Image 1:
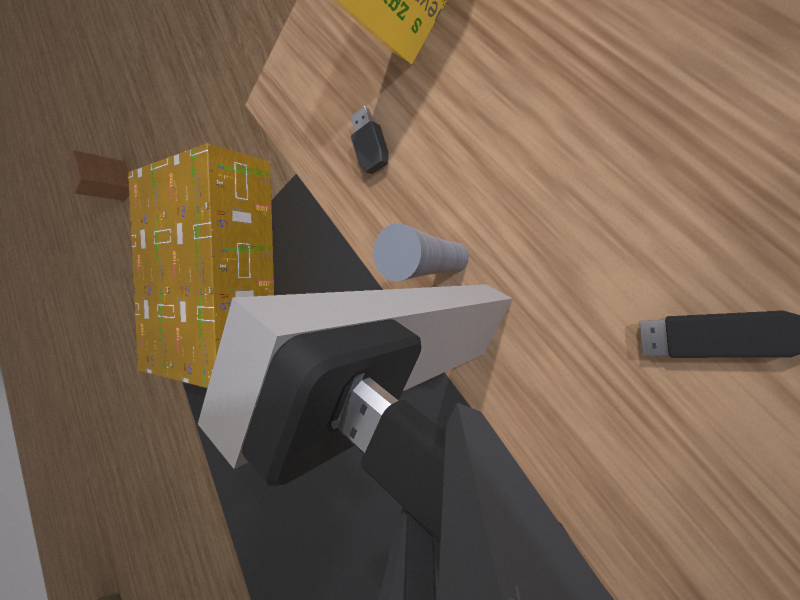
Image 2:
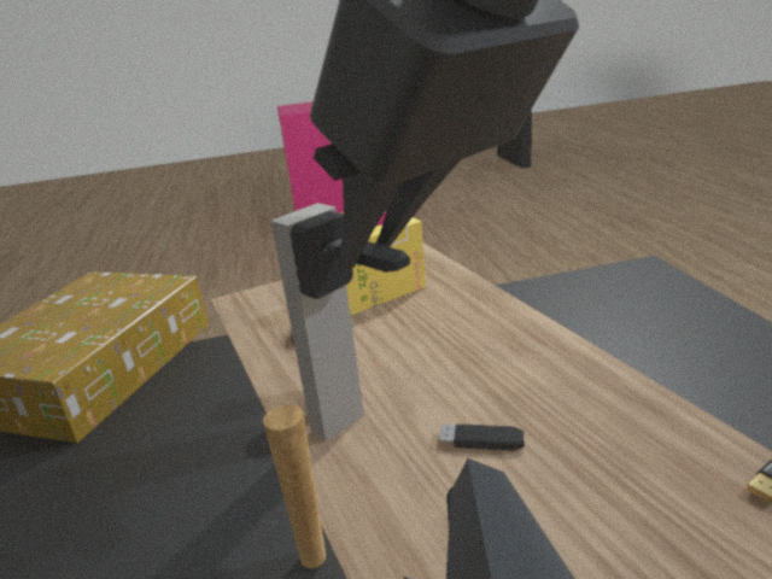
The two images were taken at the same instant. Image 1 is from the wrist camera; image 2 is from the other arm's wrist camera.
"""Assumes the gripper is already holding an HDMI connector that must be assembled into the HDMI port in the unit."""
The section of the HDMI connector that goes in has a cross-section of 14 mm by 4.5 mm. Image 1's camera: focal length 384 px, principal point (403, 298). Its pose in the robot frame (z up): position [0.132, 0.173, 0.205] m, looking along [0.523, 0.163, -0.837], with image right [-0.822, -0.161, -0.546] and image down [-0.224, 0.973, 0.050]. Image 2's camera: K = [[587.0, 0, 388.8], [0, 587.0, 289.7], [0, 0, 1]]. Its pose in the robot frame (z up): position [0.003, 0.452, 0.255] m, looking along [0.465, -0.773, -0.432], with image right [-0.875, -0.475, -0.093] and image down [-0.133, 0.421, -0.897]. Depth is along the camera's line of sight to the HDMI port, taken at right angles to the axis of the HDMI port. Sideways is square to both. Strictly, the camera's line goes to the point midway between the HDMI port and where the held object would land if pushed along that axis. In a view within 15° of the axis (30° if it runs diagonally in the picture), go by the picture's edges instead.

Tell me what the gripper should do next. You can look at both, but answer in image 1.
It's lined up and straight, so guide it straight in.
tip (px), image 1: (351, 405)
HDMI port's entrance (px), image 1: (346, 402)
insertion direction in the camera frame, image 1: [-0.75, -0.47, 0.46]
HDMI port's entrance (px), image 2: (333, 244)
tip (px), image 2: (335, 244)
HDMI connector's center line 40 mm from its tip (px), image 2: (388, 259)
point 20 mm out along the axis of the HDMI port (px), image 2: (358, 251)
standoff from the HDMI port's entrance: 1.5 mm
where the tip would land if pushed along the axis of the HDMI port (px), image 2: (333, 244)
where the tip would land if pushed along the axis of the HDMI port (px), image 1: (346, 401)
